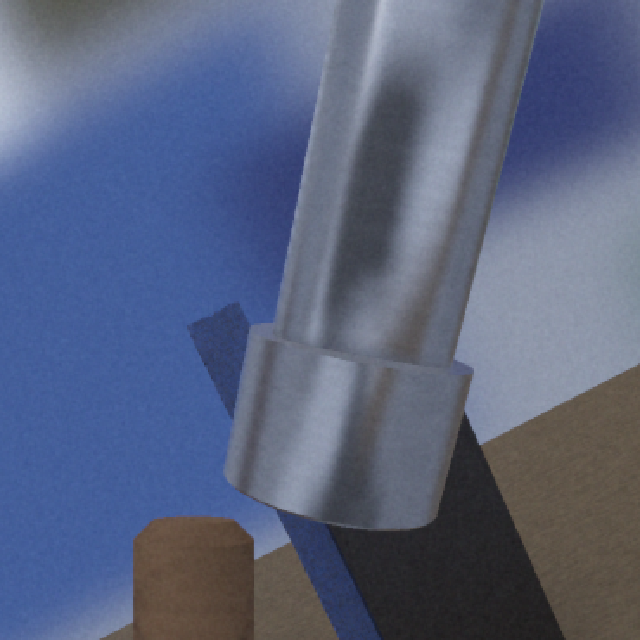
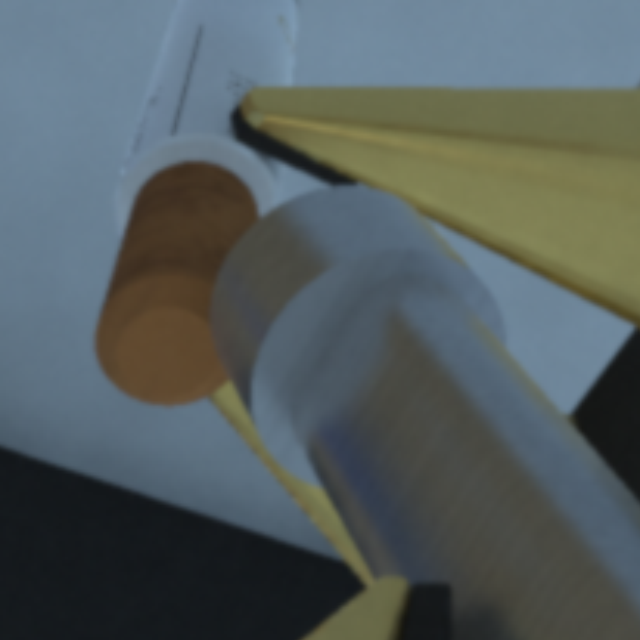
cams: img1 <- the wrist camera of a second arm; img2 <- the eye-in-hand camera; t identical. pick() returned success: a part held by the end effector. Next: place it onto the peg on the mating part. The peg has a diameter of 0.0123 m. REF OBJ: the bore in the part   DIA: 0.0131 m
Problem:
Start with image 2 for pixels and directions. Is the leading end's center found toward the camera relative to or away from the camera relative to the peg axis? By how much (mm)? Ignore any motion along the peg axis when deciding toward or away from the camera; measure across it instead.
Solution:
Toward, 7.6 mm
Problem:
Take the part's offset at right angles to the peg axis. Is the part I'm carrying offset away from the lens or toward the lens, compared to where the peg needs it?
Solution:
It's offset toward the lens.
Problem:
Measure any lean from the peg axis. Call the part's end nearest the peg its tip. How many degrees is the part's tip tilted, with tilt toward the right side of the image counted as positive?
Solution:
-17°
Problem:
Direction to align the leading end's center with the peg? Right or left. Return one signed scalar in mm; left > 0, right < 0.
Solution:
+12.6
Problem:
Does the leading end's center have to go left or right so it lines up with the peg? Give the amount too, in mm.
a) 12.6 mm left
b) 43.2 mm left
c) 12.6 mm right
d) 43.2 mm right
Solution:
a
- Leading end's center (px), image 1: [328, 492]
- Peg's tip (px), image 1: [193, 519]
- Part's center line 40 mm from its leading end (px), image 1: [433, 21]
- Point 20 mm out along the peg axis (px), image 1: [193, 319]
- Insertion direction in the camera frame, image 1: [0.00, 1.00, 0.07]
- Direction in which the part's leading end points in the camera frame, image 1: [-0.17, 0.94, 0.30]
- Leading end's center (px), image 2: [331, 298]
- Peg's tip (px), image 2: [167, 352]
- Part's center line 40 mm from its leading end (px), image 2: [517, 563]
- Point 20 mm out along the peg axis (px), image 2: [141, 484]
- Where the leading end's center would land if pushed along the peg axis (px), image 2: [331, 280]
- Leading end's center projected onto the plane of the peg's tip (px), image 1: [328, 527]
